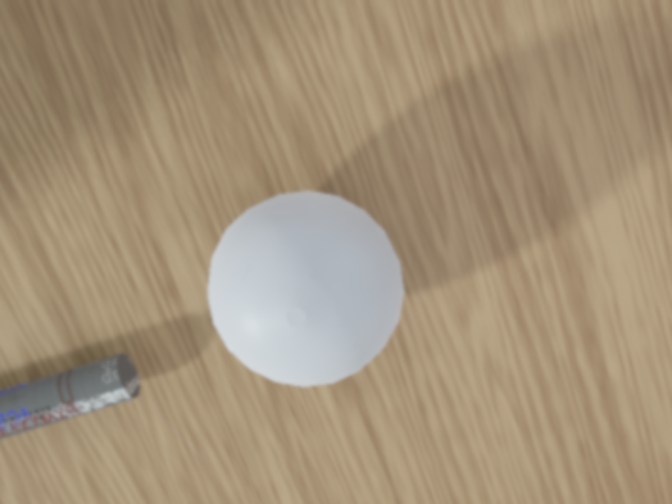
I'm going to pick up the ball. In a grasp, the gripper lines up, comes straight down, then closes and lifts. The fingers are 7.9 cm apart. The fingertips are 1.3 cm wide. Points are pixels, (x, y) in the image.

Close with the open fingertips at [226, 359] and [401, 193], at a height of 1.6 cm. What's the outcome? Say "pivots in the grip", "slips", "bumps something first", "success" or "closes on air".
success
